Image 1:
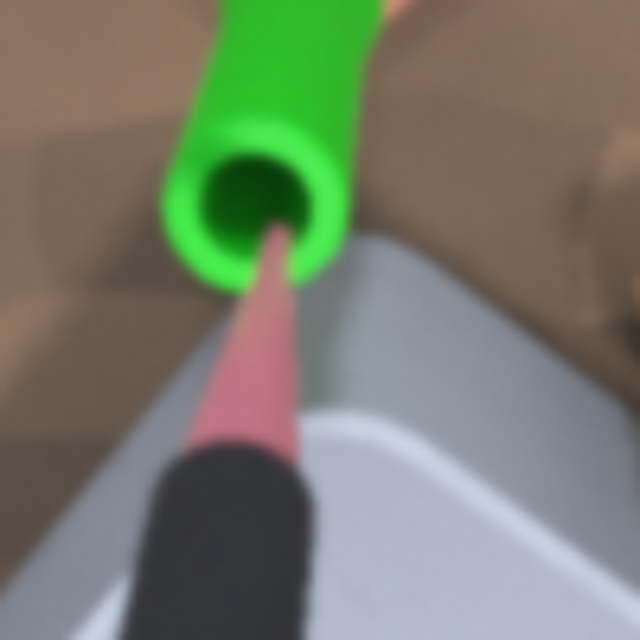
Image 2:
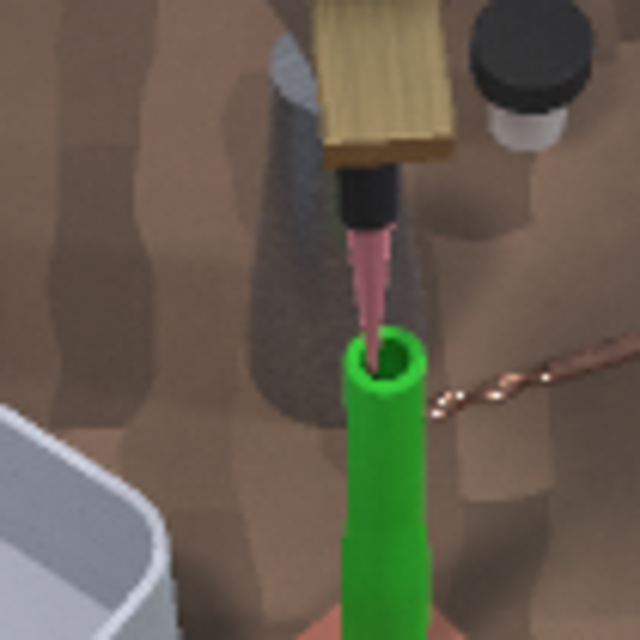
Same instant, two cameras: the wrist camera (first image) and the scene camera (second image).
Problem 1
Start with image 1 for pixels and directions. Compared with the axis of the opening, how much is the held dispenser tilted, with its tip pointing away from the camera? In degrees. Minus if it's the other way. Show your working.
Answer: If it were straight, the held dispenser would be seen about 18° from end-on
It's seen about 19° from end-on
Its rear end leans 19 - 18 = 1° away from the camera, so its tip points towards the camera
Final answer: -1
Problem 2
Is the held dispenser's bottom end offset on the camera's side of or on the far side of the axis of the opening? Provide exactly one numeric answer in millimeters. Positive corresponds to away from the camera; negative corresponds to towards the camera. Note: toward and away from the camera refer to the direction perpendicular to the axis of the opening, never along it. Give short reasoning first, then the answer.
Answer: Image 1: tip at (279, 236), opening at (255, 207)
Image 2: tip at (372, 368), opening at (385, 359)
Let g be the gap along the axis, d the offset away from image 1's camera, and s the offset to the right in image 1
s ≈ 2.2 mm
In image 1 it looks 1.7 mm out along the axis: 0.3 g + 0.95 d - 0.02 s = 1.7
In image 2 it looks -1.5 mm out along the axis: 0.51 g + 0.15 d - 0.85 s = -1.5
Solving: g = 0.2 mm, d = 1.8 mm
Final answer: 1.8
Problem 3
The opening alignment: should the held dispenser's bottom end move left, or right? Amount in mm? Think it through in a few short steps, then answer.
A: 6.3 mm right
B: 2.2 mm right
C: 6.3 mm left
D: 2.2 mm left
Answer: Tip at (279, 236), opening at (255, 207)
Gap along the axis ≈ 0.2 mm
Pushed straight in, it lands at (279, 236)
Its miss has a component of 29.4 px right
Scale that way ≈ 13.53 px/mm
Offset = 29.4 / 13.53 = 2.2 mm
Final answer: D
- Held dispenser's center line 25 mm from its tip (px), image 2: (370, 290)
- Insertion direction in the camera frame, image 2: [0.01, 0.45, 0.89]
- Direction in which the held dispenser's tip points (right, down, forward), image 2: [0.02, 0.45, 0.89]
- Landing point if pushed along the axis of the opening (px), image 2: (372, 368)
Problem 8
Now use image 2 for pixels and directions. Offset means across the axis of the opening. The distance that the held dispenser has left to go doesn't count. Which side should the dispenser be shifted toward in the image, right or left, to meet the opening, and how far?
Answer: Right, 2.1 mm
